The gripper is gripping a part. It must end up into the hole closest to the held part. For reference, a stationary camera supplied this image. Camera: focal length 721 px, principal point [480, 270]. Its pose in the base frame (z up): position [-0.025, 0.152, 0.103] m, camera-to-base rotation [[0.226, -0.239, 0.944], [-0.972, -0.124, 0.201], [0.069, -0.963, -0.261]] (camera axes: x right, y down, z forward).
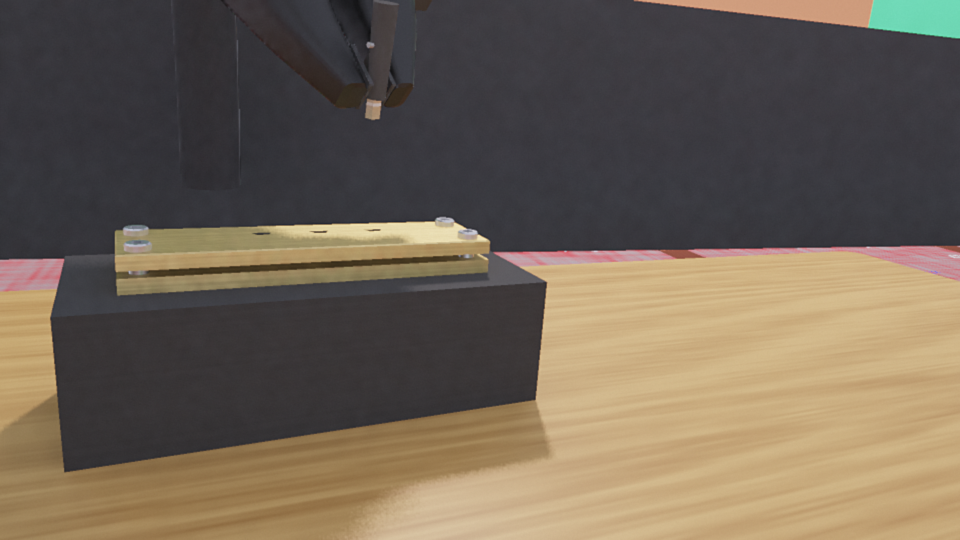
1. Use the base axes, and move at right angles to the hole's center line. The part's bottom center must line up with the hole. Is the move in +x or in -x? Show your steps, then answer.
Move right ≈ 1.1 mm, along [0.36, -0.93, 0.00]
Move away from the camera ≈ -3.1 mm, along [0.93, 0.36, 0.00]
x: 1.1 × 0.36 + -3.1 × 0.93 = -2.5 mm
Final answer: -x
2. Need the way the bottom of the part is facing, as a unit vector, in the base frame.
[0.16, 0.14, -0.98]
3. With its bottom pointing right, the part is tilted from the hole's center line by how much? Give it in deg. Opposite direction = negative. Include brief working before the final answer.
Bottom at [373, 118]
30 mm back along its center line: [384, 20]
If it were straight, that would be at [376, 18]
The difference has a component of 7.8 px right
At about 3.35 px/mm, that's 7.8 / 3.35 = 2.3 mm
Its top leans asin(2.3 / 30) = 4° that way, so its bottom points left
Final answer: -4
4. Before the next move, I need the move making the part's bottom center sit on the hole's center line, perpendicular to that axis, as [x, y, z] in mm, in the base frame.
[-2.5, -2.1, 0.0]
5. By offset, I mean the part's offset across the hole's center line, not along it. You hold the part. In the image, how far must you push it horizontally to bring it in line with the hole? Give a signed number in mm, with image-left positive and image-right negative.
-1.1 mm
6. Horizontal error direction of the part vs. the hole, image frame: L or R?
L
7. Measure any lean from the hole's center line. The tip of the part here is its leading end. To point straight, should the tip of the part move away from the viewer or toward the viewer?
toward
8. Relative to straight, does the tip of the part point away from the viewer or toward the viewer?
away
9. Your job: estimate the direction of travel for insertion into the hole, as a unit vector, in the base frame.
[0.00, 0.00, -1.00]
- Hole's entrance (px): [373, 230]
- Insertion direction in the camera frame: [-0.07, 0.96, 0.26]
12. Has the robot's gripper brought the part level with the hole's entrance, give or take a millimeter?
No
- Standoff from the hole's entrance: 35.6 mm
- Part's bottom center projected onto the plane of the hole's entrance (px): [370, 228]
